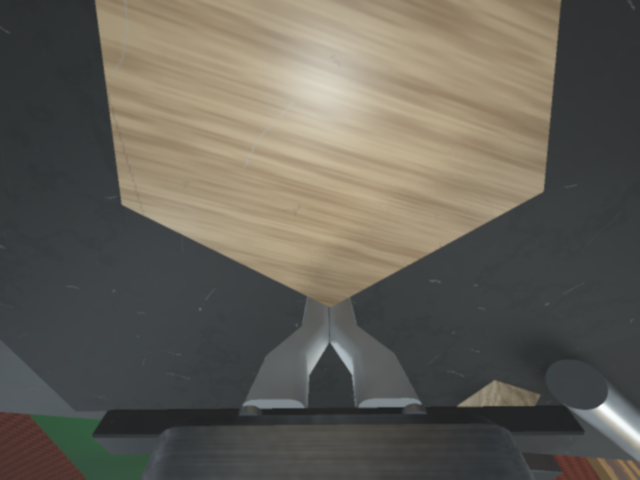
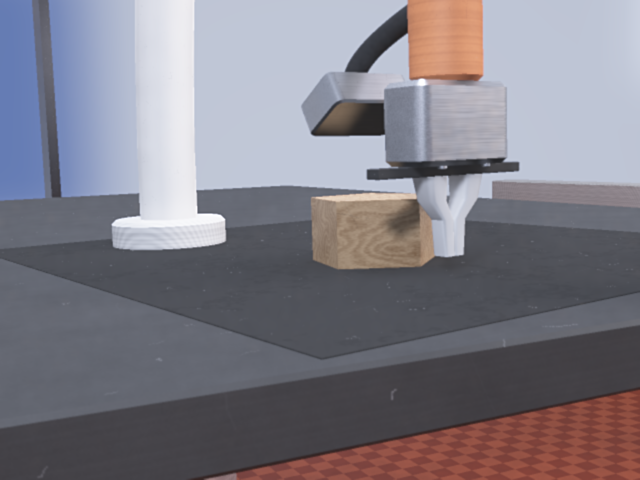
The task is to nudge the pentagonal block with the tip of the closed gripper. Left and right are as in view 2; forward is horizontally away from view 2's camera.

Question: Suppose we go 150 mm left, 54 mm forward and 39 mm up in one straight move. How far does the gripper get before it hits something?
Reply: About 24 mm
